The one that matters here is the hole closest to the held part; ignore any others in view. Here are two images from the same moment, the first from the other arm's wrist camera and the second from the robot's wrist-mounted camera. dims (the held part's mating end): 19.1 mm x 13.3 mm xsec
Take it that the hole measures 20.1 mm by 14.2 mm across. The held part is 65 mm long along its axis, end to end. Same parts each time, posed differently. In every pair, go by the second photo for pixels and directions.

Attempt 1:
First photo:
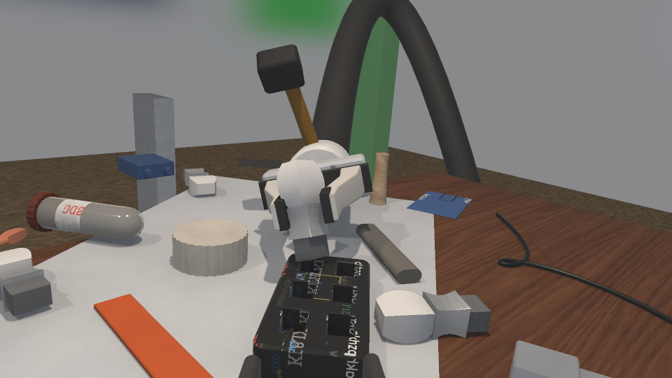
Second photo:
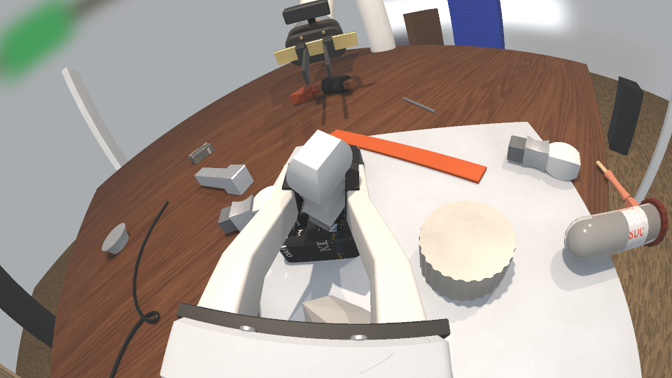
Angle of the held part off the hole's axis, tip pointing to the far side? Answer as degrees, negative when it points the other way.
24
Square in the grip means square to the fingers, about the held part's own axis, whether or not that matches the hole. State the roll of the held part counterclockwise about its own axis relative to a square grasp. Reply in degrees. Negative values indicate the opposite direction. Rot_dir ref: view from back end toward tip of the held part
-30
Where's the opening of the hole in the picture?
[332, 219]
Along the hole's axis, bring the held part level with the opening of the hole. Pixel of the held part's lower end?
[329, 219]
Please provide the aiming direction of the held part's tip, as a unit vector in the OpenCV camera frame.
[0.04, 0.51, 0.86]

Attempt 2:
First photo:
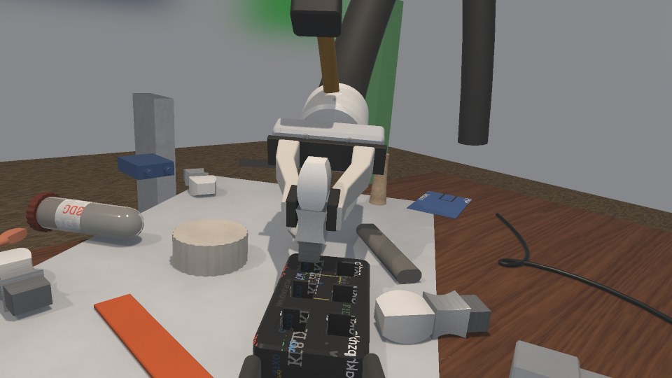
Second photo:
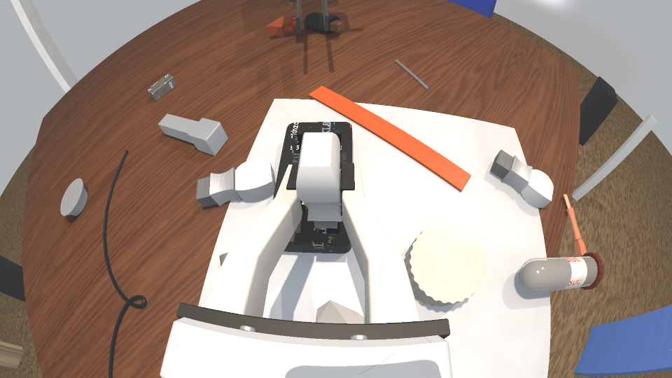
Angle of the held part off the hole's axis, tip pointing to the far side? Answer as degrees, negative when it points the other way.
0
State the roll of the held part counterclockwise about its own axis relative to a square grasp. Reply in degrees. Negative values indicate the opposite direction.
0
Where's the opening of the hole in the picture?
[327, 218]
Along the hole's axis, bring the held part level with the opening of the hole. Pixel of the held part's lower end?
[327, 218]
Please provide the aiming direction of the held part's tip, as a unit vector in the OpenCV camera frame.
[0.04, 0.51, 0.86]

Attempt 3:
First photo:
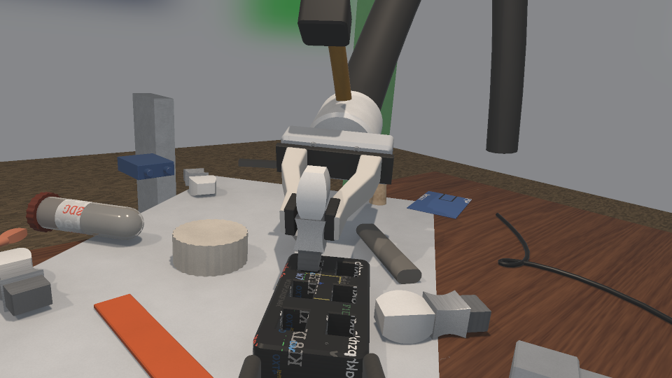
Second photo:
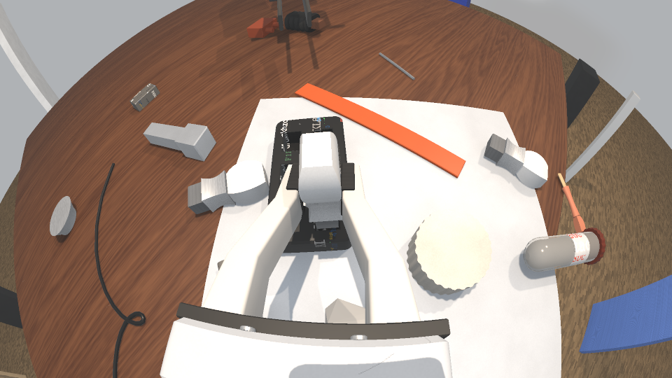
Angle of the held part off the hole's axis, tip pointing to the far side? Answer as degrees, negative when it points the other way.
0
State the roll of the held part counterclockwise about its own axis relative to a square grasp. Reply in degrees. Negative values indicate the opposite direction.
5
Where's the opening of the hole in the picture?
[326, 214]
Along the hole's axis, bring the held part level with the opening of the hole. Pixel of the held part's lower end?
[327, 214]
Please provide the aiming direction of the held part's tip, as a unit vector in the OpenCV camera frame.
[0.04, 0.51, 0.86]

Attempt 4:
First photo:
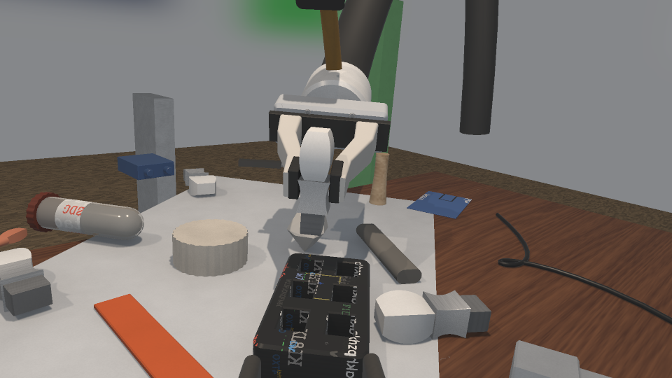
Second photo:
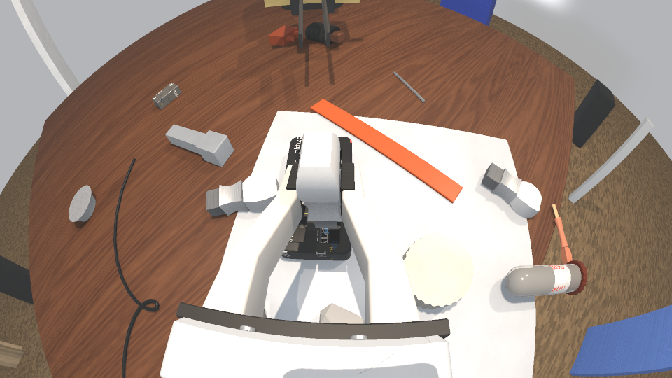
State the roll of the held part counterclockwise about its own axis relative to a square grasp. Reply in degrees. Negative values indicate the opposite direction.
0
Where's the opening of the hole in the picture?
[329, 229]
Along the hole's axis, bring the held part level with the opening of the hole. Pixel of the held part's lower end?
[329, 229]
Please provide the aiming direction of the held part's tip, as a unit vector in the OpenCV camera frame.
[0.04, 0.51, 0.86]
